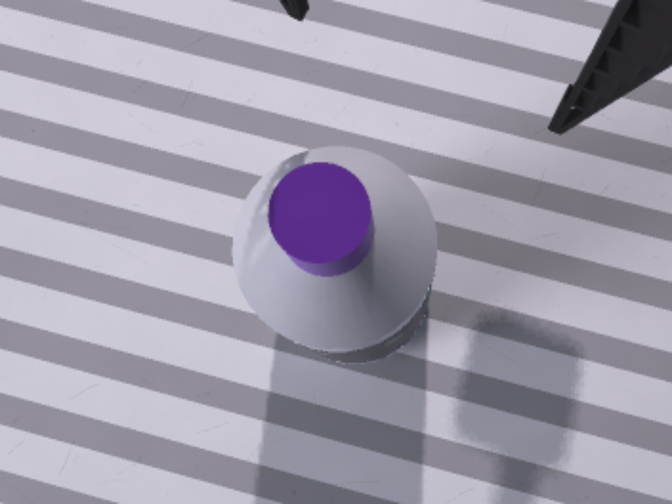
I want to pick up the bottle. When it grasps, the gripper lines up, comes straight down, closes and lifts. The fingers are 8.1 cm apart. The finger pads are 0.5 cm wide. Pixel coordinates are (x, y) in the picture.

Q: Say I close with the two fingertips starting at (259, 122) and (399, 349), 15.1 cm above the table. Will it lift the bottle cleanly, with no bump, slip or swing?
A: Yes.
